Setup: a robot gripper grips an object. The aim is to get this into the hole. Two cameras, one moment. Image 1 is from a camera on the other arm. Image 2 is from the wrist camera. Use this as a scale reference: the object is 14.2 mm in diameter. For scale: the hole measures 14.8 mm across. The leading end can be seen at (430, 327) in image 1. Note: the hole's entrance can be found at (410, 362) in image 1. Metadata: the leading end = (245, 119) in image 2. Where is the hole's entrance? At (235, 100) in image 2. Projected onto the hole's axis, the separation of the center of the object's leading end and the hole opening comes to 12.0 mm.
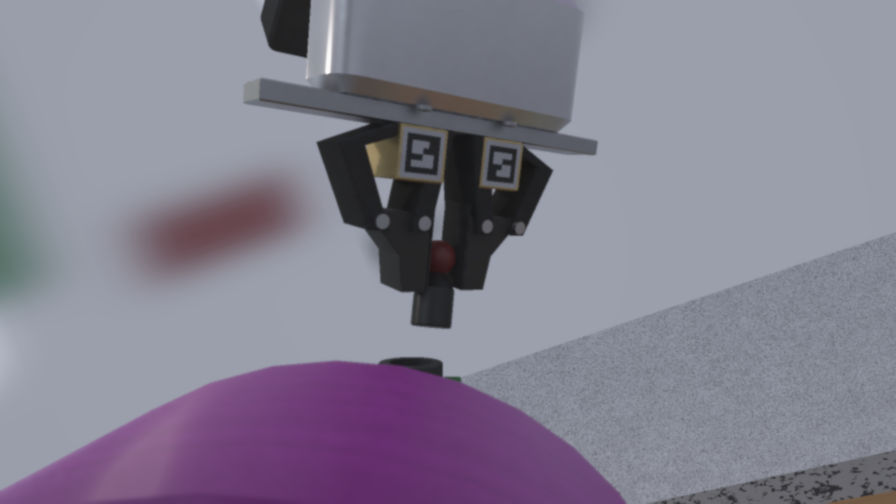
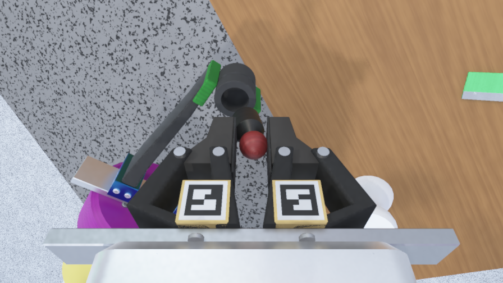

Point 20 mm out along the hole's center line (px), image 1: (410, 303)
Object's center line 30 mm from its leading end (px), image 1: (438, 241)
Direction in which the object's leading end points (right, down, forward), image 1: [-0.09, 0.98, -0.18]
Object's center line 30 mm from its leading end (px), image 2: (255, 152)
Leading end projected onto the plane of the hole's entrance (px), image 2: (245, 106)
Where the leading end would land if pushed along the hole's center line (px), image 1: (430, 362)
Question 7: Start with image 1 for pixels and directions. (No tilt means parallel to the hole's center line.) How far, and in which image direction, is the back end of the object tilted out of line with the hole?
5° to the right
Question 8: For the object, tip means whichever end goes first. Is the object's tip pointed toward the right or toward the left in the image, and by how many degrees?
Toward the left, 5°
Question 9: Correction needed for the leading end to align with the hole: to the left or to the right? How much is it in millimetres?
Left, 6.9 mm
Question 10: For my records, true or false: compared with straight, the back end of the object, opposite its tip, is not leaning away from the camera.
False
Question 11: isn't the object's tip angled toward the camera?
yes
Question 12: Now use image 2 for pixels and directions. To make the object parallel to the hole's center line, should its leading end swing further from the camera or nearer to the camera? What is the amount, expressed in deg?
Nearer, 6°
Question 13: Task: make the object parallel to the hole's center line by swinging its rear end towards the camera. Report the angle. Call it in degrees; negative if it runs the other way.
-6
